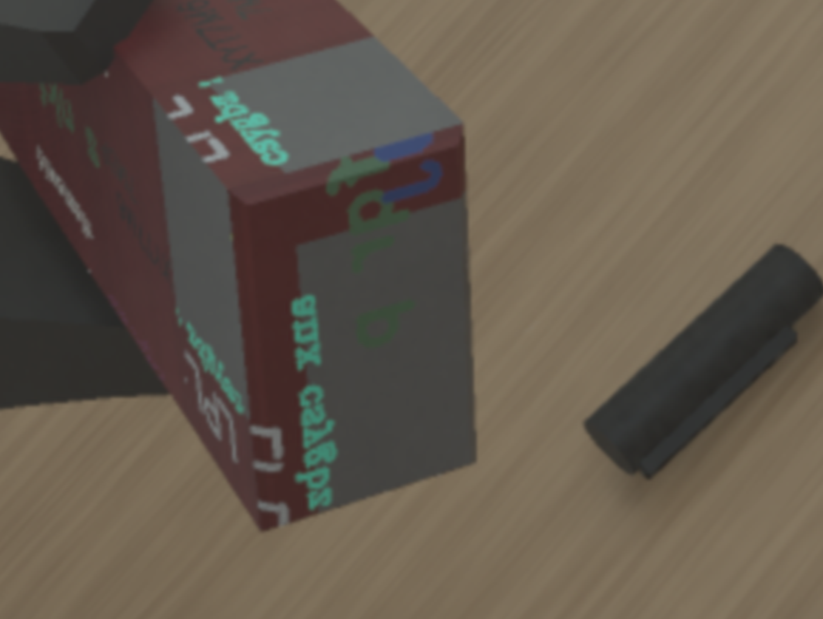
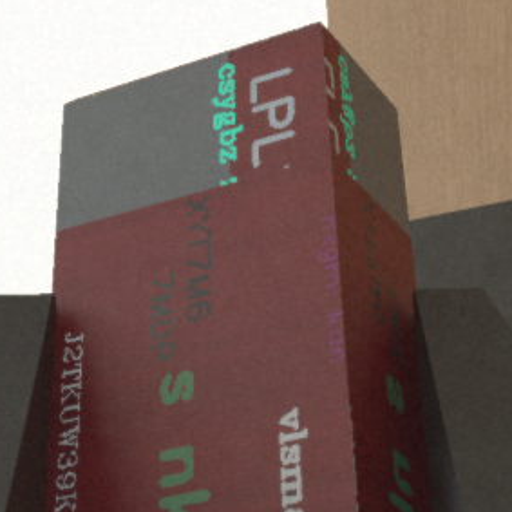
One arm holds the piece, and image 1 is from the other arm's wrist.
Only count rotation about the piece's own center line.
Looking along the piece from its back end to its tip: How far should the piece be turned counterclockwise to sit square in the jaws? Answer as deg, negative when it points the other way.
-27
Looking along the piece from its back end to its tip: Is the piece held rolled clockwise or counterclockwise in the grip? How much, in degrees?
27 deg counterclockwise
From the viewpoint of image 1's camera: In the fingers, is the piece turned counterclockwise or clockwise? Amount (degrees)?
27 deg clockwise
